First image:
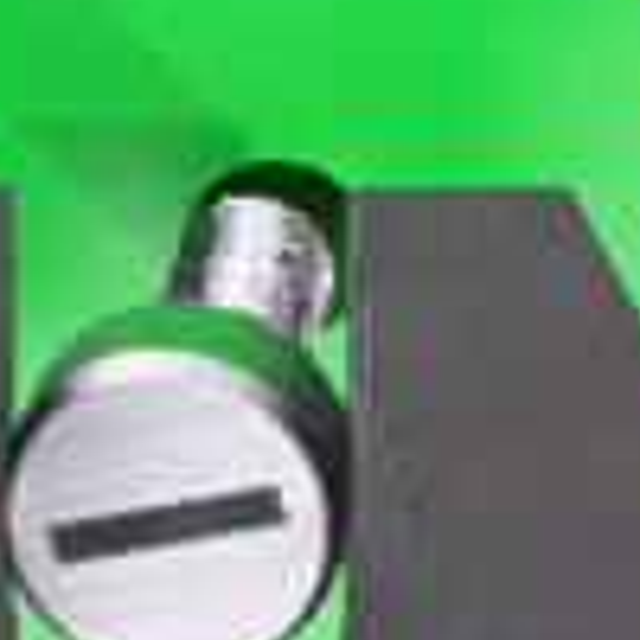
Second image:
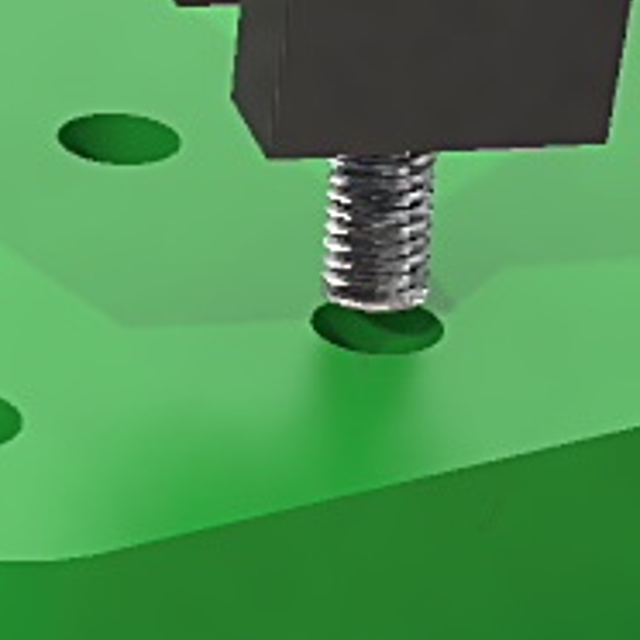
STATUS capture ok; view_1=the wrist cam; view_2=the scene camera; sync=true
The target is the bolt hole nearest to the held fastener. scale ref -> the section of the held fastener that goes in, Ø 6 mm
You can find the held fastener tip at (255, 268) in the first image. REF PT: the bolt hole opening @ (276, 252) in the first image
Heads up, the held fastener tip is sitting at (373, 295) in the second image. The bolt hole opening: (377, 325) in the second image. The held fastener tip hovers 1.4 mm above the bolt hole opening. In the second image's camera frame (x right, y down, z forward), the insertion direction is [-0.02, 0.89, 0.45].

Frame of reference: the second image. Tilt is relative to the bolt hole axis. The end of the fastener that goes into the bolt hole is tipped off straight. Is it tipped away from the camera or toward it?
toward

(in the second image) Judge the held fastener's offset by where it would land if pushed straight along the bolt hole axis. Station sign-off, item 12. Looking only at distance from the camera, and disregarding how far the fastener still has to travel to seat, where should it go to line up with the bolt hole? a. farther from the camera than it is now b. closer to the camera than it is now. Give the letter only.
b

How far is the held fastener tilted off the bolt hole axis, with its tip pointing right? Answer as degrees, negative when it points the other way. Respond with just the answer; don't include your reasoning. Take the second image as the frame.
2

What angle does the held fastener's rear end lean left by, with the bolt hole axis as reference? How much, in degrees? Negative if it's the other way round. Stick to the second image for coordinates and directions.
2
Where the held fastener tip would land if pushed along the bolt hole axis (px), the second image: (371, 319)
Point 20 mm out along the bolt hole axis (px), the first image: (267, 464)
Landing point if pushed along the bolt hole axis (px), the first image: (256, 254)
